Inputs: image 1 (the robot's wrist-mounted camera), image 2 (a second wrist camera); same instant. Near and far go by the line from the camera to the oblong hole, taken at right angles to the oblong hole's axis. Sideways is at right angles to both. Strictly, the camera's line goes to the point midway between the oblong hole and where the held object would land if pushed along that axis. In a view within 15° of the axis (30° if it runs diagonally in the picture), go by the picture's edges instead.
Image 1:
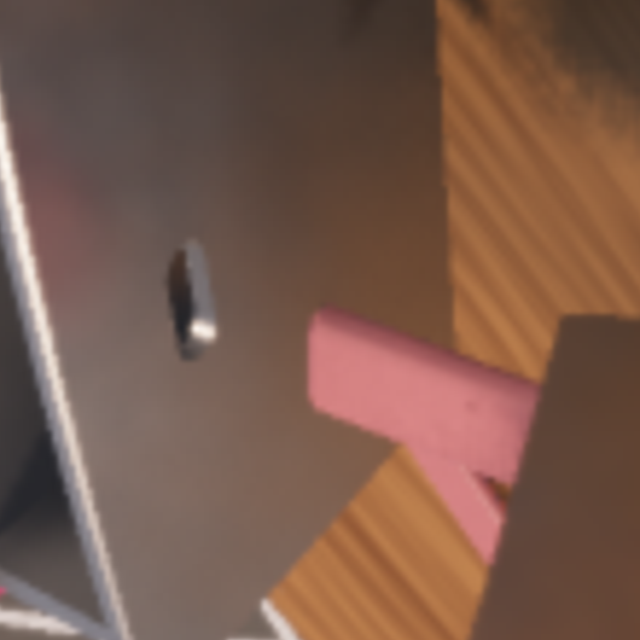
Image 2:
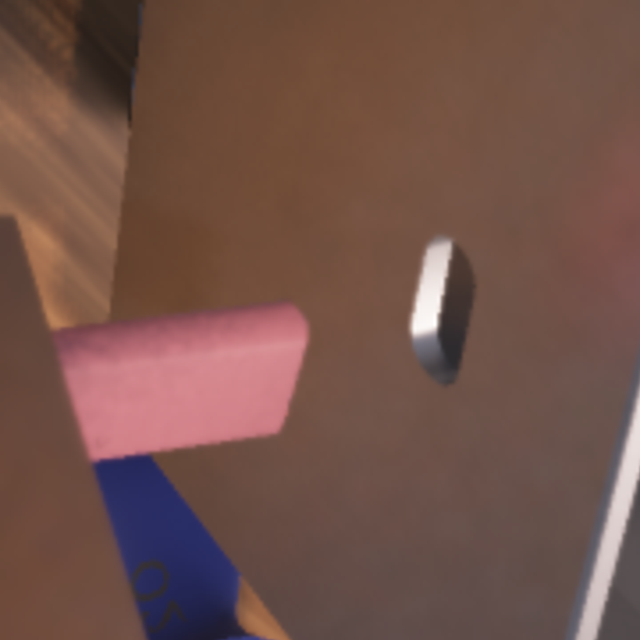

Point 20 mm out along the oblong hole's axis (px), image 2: (146, 395)
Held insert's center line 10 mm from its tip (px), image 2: (128, 387)
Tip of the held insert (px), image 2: (287, 366)
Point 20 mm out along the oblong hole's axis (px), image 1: (435, 397)
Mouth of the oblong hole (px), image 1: (191, 302)
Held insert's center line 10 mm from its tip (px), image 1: (451, 406)
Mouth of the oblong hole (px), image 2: (442, 311)
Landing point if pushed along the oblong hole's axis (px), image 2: (446, 320)
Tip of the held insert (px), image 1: (316, 353)
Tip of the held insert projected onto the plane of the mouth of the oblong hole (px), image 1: (187, 302)
